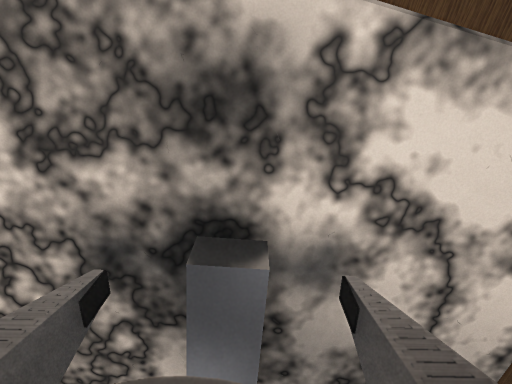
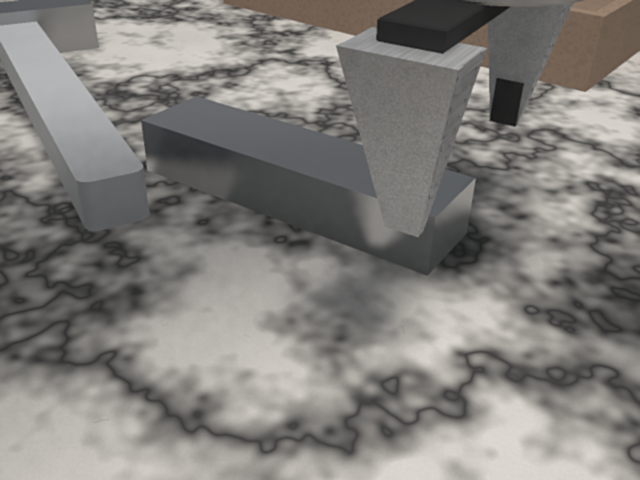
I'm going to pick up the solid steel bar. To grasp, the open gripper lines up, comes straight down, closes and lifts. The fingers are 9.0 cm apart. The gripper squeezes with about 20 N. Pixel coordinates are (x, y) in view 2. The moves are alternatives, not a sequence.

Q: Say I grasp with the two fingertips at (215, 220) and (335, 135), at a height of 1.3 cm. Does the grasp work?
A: Yes.

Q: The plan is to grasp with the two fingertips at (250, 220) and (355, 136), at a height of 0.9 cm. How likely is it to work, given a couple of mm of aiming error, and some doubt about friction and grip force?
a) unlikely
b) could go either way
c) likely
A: c

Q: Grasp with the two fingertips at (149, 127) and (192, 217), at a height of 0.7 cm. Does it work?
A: No.

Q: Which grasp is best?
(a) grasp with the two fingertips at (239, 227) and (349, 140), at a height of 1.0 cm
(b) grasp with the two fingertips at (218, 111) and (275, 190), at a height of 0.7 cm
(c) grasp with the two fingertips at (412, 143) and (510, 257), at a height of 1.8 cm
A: (a)
